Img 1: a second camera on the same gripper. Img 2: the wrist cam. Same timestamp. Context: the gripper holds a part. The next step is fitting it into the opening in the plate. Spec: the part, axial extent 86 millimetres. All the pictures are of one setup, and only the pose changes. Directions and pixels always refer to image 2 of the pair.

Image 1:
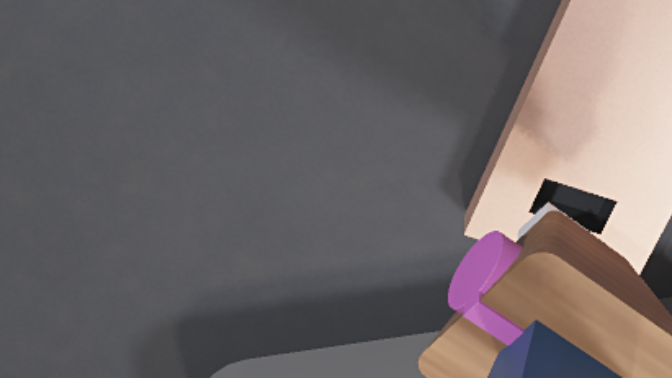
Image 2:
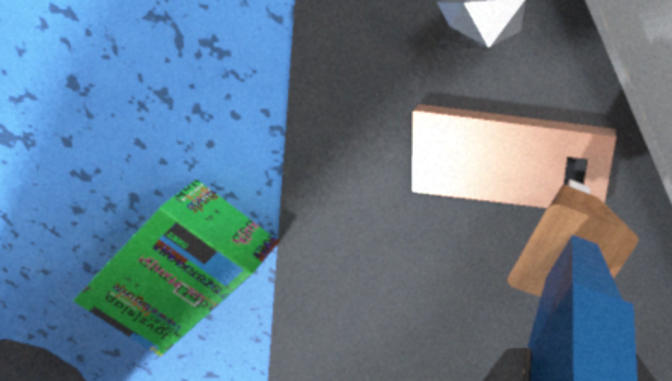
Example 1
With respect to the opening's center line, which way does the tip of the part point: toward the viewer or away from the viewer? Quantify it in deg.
toward, 2.7°
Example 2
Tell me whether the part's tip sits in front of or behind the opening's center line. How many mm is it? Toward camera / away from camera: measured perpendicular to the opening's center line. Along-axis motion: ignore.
behind, 2.7 mm
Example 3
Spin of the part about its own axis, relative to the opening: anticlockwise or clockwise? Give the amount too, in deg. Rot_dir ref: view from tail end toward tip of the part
clockwise, 18.5°

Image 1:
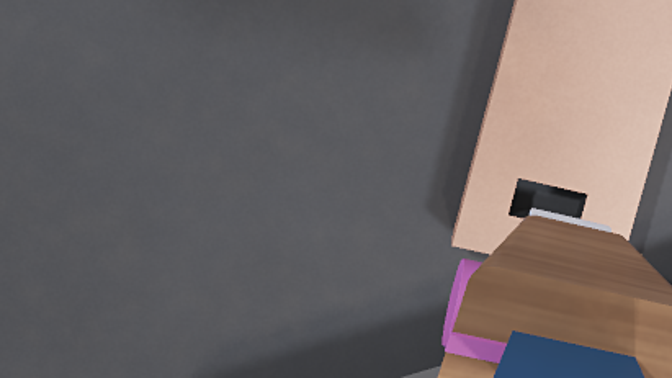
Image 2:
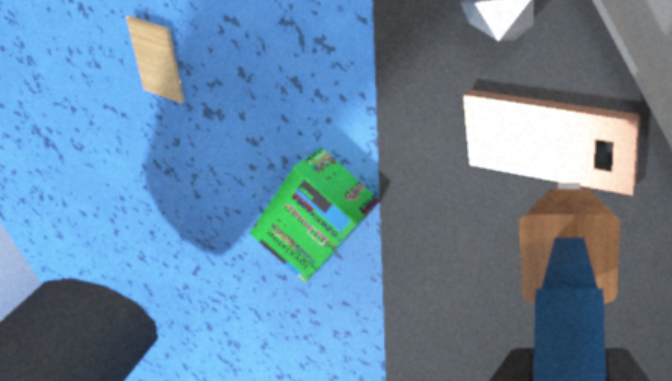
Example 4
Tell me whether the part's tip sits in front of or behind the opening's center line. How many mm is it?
behind, 2.3 mm
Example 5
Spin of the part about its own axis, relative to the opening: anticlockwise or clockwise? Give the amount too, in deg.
0.0°
